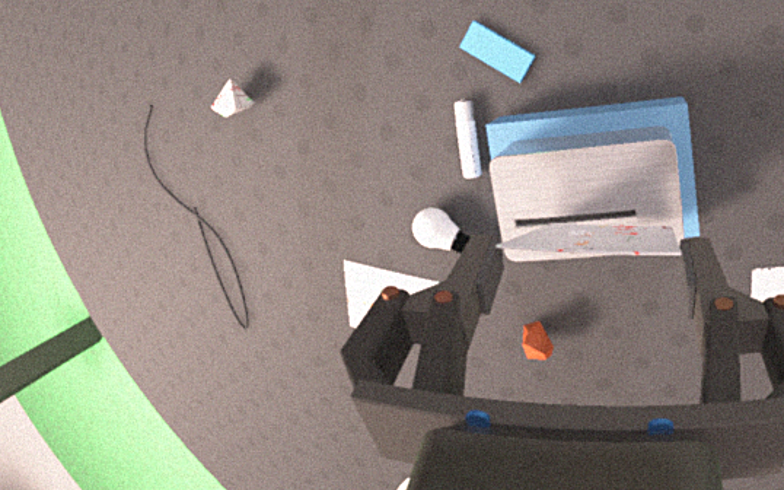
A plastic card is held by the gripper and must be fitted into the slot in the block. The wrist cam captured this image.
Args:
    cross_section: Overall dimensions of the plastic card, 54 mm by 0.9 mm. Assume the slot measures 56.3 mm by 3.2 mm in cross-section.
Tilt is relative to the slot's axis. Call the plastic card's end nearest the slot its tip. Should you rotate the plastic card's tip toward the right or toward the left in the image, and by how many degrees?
Toward the left, 6°
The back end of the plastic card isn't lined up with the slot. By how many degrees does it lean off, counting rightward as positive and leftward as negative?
-6°
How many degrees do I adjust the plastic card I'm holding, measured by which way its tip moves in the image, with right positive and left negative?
-6°
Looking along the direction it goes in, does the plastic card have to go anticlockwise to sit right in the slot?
Yes
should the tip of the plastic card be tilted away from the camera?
no
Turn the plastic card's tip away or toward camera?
toward
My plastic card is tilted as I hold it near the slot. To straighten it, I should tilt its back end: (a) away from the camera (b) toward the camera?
a
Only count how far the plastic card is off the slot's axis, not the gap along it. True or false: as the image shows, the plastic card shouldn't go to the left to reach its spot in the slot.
False
